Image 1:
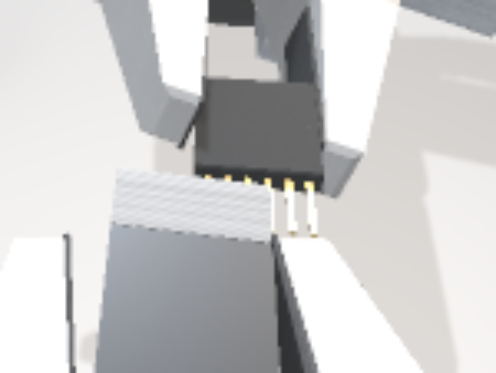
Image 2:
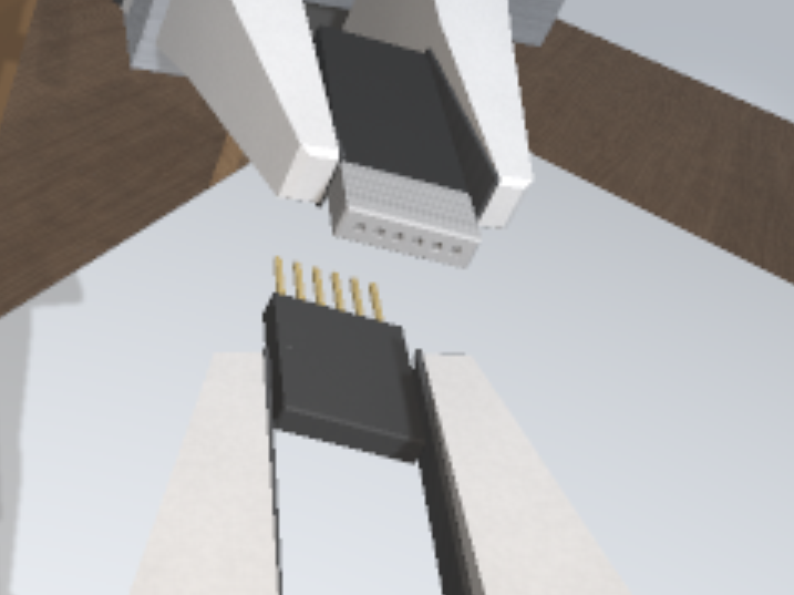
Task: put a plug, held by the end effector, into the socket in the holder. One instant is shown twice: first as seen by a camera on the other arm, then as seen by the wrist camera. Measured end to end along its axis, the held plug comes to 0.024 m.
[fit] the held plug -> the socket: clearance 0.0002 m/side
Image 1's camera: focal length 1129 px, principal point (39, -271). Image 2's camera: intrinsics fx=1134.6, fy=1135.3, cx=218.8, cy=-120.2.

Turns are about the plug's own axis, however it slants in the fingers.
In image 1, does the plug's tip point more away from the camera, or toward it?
Toward

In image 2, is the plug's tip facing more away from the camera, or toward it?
Away

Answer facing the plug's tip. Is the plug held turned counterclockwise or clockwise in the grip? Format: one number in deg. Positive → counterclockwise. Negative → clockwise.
+19

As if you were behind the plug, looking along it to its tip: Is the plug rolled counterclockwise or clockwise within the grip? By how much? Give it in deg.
Clockwise, 19°

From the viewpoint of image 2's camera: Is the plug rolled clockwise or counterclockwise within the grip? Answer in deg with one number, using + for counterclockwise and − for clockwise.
-19

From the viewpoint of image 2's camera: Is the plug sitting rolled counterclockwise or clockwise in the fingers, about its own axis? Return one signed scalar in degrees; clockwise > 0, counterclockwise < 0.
+19
